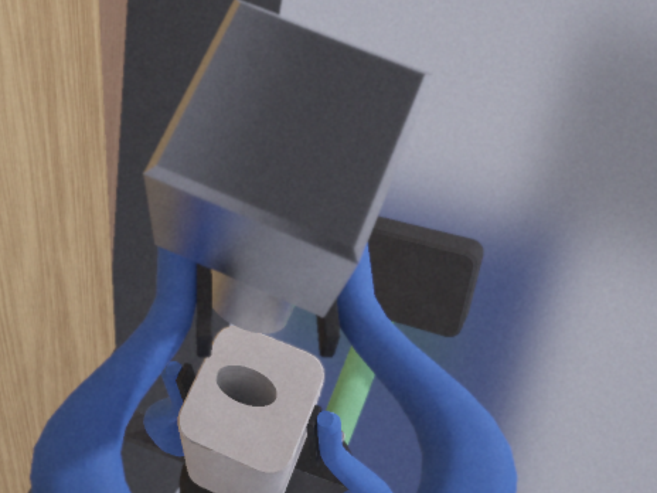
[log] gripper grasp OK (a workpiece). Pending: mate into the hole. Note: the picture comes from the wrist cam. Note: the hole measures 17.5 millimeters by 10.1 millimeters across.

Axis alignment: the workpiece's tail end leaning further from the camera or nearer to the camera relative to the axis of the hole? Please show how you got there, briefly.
Leading end at (247, 306)
50 mm back along its center line: (269, 220)
If it were straight, that would be at (253, 165)
The difference has a component of 51.0 px nearer to the camera
At about 5.85 px/mm, that's 51.0 / 5.85 = 8.7 mm
Its tail end leans asin(8.7 / 50) = 10° that way, so its leading end points further from the camera
So: nearer
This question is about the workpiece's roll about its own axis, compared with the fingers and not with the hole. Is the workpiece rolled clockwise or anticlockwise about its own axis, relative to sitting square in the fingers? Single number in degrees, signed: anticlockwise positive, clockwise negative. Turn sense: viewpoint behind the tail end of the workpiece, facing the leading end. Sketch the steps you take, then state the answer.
Across its leading end, its midline runs from (210, 290) to (285, 323)
Square in the fingers, that would run from (206, 306) to (288, 306)
So it's rolled about 24° clockwise
So: -24
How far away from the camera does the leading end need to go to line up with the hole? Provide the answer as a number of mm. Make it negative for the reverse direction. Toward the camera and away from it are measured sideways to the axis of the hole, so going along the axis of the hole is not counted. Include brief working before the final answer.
Leading end at (247, 306), hole at (246, 385)
Gap along the axis ≈ 58.3 mm
Pushed straight in, it lands at (243, 397)
Its miss has a component of 11.9 px nearer to the camera
Scale that way ≈ 3.62 px/mm
Offset = 11.9 / 3.62 = 3.3 mm
So: 3.3
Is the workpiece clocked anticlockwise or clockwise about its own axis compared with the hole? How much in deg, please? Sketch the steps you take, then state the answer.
Across its leading end, its midline runs from (210, 290) to (285, 323)
Matched to the hole, that would run from (210, 290) to (285, 323)
So it's rolled about 0°
So: 0 degrees
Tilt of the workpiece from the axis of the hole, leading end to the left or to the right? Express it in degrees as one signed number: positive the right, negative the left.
-3
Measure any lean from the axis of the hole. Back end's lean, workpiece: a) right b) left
a
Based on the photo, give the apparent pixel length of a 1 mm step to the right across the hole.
3.7
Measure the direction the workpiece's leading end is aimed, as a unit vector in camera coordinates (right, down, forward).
[-0.02, 0.33, 0.94]
